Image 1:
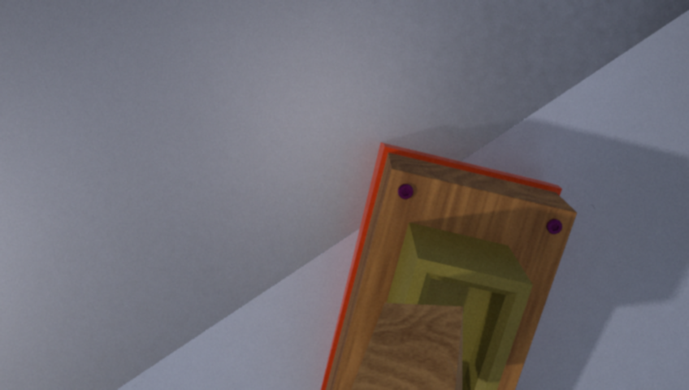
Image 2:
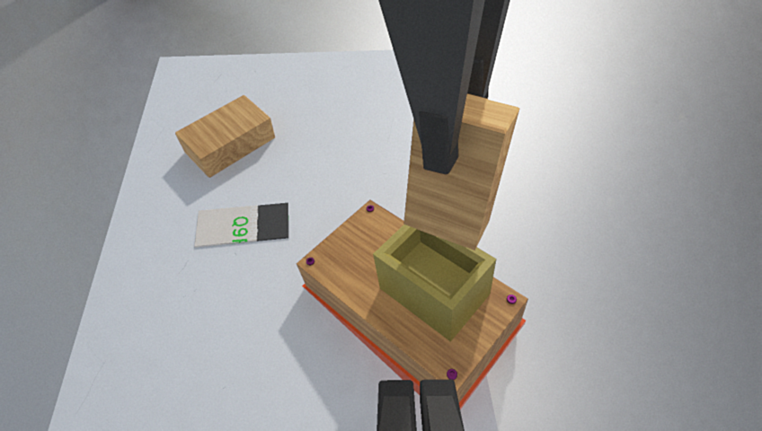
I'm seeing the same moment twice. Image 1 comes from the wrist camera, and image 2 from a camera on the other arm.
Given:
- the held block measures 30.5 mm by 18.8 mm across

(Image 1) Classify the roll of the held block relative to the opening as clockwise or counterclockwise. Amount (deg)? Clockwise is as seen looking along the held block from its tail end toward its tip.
counterclockwise, 15.5 degrees

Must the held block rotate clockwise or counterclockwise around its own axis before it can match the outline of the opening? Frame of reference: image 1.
clockwise
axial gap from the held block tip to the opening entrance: 12.6 mm

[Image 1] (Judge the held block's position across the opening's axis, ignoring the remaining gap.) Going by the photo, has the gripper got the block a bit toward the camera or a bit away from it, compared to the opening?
A bit toward the camera, 4.0 mm.

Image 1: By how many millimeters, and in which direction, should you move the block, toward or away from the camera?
4.0 mm away from the camera
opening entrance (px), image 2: (433, 256)

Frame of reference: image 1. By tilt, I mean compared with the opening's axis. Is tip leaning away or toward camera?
away

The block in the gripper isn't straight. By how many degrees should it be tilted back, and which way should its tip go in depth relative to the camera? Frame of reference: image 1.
5.4°, tip toward the camera
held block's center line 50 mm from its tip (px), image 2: (466, 115)
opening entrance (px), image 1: (452, 344)
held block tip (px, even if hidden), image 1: (423, 361)

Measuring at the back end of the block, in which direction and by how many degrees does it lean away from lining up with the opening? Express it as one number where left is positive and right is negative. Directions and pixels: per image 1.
+9.8°

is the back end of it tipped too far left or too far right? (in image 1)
left

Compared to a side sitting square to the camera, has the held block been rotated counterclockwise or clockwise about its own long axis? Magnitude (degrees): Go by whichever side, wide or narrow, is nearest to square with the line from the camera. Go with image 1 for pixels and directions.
counterclockwise, 10.4 degrees
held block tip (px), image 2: (446, 224)
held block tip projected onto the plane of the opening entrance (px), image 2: (446, 242)
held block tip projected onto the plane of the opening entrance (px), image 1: (419, 337)
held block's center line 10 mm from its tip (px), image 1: (420, 381)
